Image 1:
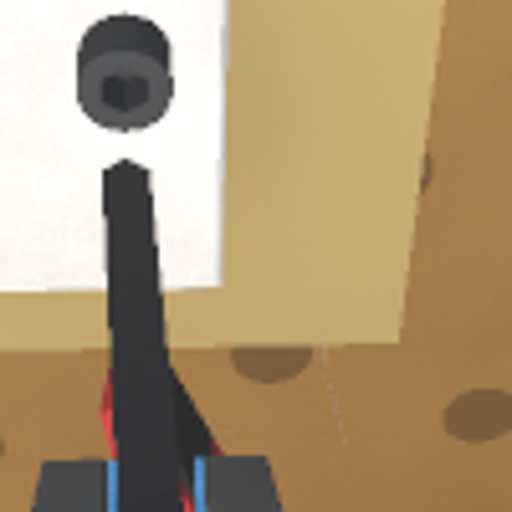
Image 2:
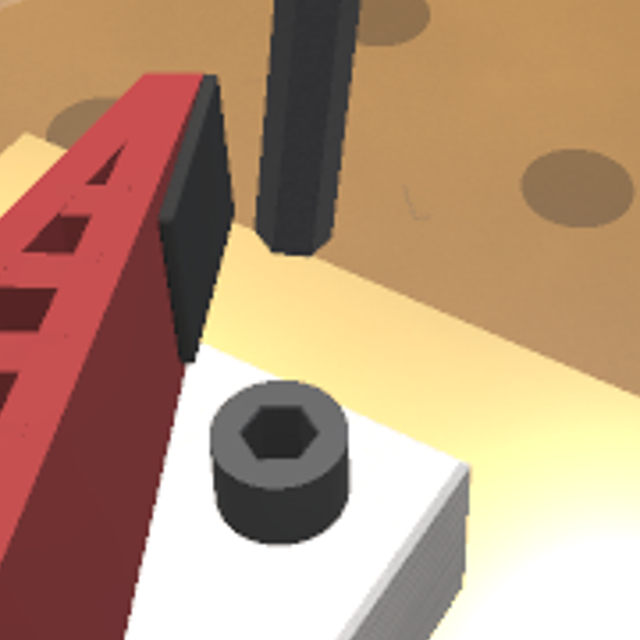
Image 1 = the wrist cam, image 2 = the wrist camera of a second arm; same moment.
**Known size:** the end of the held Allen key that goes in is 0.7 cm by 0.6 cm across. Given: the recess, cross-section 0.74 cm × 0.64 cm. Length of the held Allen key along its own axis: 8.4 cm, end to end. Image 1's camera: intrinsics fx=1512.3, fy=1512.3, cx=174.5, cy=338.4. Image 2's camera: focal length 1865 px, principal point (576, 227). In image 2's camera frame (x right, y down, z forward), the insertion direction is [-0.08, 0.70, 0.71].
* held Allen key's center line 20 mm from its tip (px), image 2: (312, 52)
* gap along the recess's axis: 24.5 mm
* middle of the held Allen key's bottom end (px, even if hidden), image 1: (126, 180)
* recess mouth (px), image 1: (124, 92)
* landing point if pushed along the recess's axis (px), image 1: (125, 71)

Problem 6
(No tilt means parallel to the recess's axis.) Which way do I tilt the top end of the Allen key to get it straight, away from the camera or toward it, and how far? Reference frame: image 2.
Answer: Toward the camera, 5 degrees

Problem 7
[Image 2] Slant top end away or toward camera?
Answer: toward

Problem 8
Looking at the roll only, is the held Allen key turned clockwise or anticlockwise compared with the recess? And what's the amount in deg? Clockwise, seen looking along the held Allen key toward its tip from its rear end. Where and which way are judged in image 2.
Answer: 0°

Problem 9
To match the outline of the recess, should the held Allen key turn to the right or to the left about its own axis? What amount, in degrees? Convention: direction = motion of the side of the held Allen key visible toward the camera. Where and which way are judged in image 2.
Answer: 0°
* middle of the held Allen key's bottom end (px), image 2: (292, 237)
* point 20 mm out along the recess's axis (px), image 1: (124, 180)
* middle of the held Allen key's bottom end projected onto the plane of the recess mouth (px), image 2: (300, 410)

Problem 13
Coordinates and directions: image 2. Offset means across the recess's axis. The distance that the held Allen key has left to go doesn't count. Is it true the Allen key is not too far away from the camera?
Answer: No

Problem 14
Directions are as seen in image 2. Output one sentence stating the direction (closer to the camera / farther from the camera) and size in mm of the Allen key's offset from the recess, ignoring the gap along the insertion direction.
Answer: The Allen key is 2.6 mm farther from the camera.
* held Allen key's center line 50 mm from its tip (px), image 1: (144, 429)

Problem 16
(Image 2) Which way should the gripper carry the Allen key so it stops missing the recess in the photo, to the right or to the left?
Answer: It should carry it to the left.

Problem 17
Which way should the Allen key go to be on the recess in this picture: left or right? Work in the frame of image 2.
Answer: left
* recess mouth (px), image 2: (279, 432)
